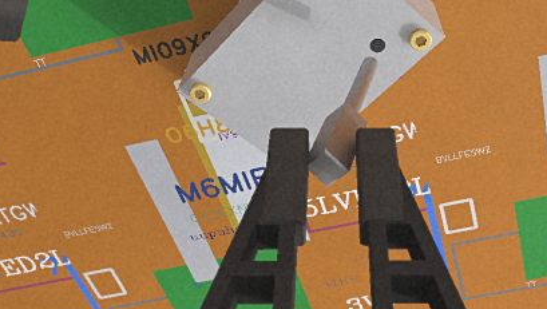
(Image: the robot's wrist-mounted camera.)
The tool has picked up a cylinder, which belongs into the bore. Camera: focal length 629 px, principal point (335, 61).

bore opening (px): (377, 45)
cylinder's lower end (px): (370, 63)
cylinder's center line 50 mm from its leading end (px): (326, 167)
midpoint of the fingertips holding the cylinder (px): (332, 140)
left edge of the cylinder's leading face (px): (362, 63)
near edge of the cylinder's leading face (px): (369, 56)
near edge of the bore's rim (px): (376, 38)
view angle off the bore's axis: 28.3°
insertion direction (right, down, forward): [-0.01, -0.49, 0.87]
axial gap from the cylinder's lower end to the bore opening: 10.9 mm
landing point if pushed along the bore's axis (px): (368, 46)
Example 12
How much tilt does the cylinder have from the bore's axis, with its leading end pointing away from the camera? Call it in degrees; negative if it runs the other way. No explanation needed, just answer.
2.8
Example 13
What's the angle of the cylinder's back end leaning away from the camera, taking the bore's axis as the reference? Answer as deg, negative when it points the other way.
-2.8
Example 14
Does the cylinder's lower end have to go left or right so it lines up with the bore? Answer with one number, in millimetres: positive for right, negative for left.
2.8
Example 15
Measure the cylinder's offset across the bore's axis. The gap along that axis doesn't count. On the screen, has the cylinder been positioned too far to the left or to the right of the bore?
It has been positioned too far to the left.
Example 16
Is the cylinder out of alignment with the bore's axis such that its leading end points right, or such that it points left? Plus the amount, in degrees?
right, 14.3°
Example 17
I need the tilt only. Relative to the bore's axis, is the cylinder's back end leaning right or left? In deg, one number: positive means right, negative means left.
-14.3
